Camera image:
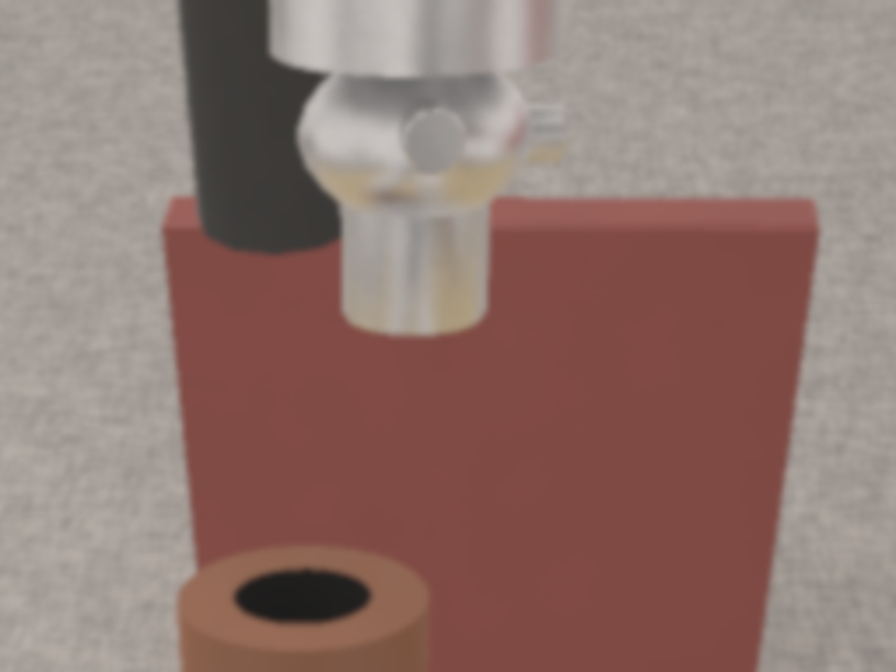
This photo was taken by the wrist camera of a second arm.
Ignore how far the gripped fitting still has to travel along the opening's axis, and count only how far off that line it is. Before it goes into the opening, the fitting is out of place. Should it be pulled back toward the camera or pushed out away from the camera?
Pulled back

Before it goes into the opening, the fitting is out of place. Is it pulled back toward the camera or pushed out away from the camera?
Pushed out

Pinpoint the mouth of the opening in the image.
(302, 595)

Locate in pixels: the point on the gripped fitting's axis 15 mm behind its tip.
(416, 77)

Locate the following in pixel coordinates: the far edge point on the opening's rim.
(303, 567)

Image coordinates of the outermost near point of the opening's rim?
(300, 625)

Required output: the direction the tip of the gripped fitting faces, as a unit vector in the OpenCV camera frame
[0.02, 0.85, 0.52]

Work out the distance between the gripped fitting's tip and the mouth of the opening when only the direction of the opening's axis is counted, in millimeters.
19.2 mm

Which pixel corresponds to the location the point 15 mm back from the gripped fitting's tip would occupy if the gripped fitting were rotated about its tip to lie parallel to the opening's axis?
(416, 77)

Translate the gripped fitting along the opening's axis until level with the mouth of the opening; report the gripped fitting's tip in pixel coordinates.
(411, 579)

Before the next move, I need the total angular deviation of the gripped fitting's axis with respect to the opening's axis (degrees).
0°
